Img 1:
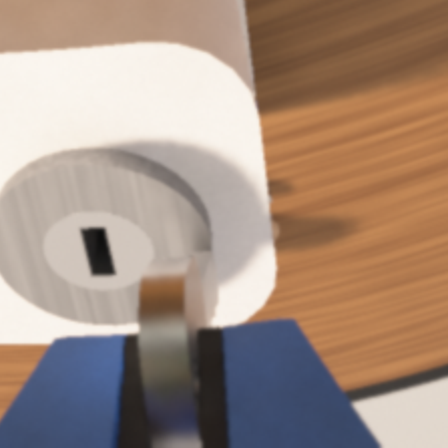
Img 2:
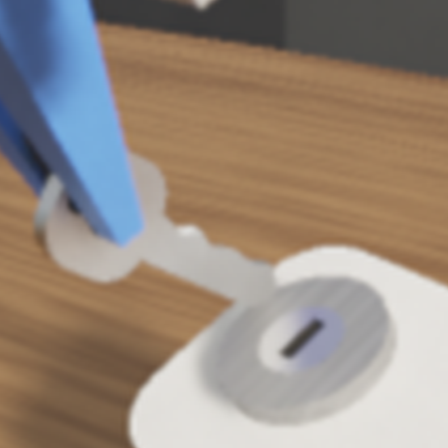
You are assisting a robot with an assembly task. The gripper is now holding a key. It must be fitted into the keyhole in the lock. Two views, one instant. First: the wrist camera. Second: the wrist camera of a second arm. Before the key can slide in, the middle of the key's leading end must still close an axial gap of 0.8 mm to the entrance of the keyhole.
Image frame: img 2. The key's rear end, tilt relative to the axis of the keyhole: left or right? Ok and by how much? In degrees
left, 26 deg
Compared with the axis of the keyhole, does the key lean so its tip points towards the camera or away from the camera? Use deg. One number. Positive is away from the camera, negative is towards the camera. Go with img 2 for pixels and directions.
16
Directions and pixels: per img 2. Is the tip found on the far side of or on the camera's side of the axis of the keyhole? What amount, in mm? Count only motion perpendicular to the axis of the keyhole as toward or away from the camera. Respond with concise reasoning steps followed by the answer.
Img 2: tip at [269, 288], keyhole at [301, 338]
Img 1: tip at [207, 276], keyhole at [98, 252]
Let g be the gap along the axis, d the offset away from img 2's camera, and s the offset to the right in img 2
s ≈ -1.1 mm
In img 2 it looks 9.7 mm out along the axis: 0.76 g + 0.65 d = 9.7
In img 1 it looks 14.1 mm across the axis (right is positive): 0.98 d - 0.19 s = 14.1
Solving: g = 0.6 mm, d = 14.2 mm
Answer: far side, 14.2 mm
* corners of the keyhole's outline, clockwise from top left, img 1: [79, 227], [105, 226], [116, 275], [91, 276]
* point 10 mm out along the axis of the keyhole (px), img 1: [91, 302]
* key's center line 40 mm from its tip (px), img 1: [178, 367]
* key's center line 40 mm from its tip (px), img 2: [93, 207]
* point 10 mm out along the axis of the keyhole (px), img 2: [279, 293]
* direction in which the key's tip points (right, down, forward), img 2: [0.62, 0.28, 0.73]
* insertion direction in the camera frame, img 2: [0.34, 0.70, 0.63]
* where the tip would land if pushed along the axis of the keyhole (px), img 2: [271, 291]
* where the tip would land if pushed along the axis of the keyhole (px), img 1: [207, 272]
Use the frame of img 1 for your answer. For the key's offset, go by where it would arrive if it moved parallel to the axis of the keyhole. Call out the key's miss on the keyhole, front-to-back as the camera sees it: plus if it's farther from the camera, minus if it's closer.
+2.9 mm
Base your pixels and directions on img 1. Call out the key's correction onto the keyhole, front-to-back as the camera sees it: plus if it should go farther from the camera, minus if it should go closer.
-2.9 mm
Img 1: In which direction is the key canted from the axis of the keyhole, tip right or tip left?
right
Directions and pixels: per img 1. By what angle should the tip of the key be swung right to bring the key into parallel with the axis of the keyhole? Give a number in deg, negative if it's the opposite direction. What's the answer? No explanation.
-6
